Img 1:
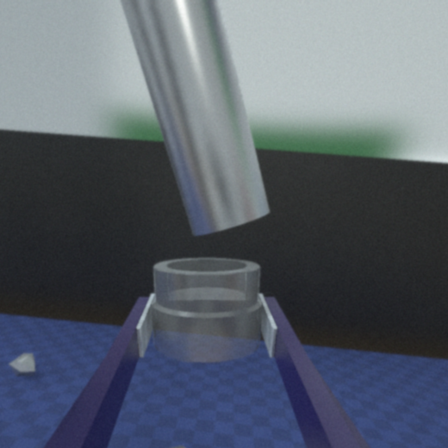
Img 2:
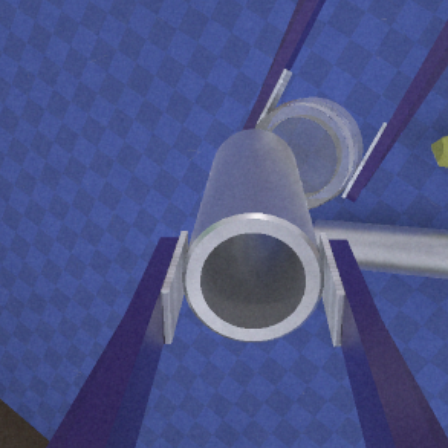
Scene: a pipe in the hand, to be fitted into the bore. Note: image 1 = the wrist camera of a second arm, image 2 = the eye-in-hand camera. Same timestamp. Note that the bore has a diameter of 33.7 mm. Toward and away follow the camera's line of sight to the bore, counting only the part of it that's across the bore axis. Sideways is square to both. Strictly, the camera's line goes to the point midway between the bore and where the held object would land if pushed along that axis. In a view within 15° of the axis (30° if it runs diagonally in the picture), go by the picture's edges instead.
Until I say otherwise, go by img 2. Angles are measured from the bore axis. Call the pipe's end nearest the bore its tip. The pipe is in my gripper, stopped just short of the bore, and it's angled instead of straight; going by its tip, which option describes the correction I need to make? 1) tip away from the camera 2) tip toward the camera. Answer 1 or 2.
2
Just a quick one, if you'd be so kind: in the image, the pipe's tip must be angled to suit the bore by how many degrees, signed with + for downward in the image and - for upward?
+13°
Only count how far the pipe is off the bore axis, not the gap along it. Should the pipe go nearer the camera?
Yes
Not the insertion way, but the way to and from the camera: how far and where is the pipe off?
12.9 mm too far from the camera
